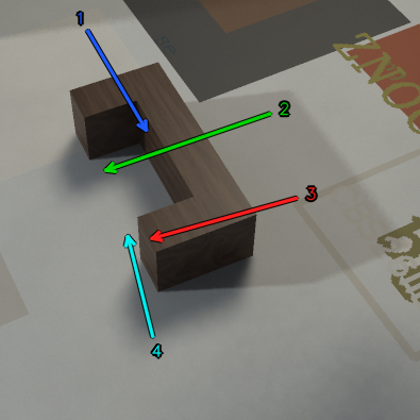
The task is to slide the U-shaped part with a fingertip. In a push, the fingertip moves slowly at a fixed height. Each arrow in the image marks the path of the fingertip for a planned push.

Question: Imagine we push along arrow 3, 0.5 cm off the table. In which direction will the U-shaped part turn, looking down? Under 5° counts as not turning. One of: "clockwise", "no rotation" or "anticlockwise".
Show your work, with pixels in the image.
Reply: The push goes from [296, 198] to [152, 238].
In the image, it goes mostly left.
The center of mass is at [168, 166]. Projected to the push's height, it's at [169, 179].
The push's line passes below the center of mass.
Pushing left, below the center of mass, turns it clockwise.
Answer: clockwise
